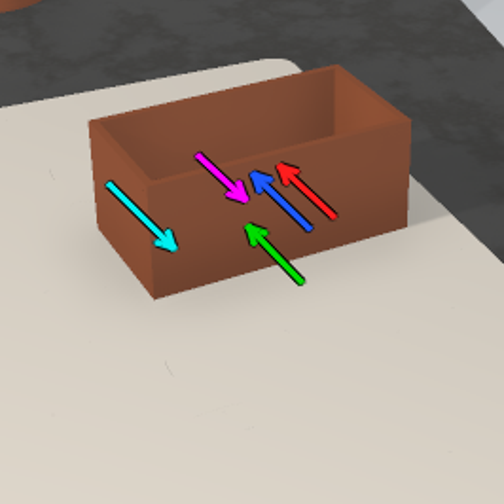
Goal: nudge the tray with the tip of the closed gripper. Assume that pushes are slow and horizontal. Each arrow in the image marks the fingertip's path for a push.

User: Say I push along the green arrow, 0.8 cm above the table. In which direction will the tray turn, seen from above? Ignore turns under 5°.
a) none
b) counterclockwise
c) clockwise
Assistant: c
